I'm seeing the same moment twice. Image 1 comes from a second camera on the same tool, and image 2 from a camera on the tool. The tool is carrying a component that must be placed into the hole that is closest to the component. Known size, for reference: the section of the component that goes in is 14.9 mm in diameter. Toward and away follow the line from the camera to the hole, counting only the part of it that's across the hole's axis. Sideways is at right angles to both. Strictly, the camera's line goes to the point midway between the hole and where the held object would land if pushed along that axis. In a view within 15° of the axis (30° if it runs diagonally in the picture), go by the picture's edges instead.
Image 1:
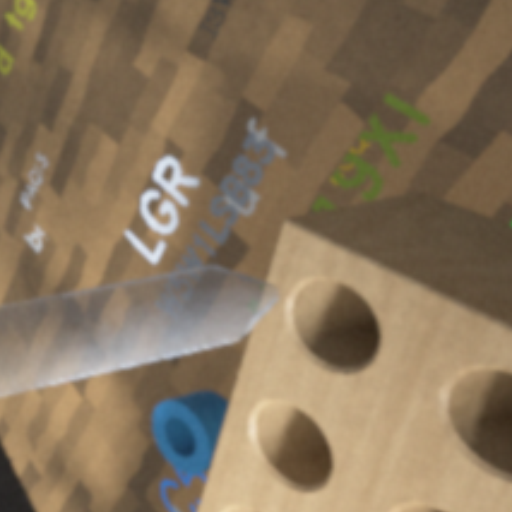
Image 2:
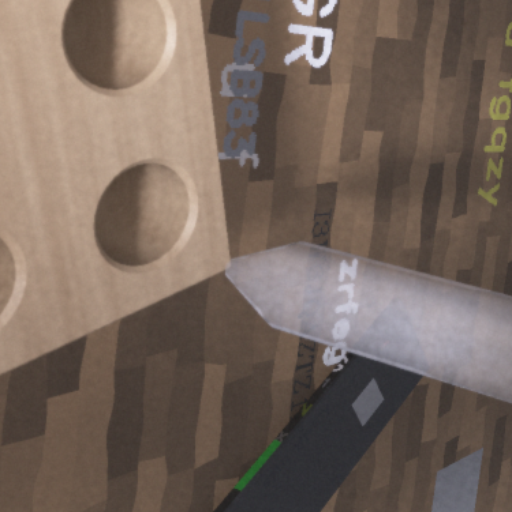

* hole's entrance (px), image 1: (330, 324)
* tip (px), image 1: (271, 292)
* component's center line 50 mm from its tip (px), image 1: (58, 337)
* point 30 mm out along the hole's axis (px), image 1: (220, 355)
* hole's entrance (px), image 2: (148, 215)
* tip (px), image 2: (233, 268)
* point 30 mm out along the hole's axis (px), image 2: (276, 255)
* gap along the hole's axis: 14.4 mm
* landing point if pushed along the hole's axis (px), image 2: (176, 249)
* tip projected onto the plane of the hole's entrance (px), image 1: (321, 280)
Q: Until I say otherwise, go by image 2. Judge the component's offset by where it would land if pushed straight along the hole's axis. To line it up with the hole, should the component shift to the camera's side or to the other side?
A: the camera's side
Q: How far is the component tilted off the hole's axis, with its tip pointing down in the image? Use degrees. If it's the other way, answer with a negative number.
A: 1
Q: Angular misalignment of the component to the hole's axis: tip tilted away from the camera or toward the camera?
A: toward
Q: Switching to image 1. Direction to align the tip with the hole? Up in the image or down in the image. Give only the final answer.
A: down
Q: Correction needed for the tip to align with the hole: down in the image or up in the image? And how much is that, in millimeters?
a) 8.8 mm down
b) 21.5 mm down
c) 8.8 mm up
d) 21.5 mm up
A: a
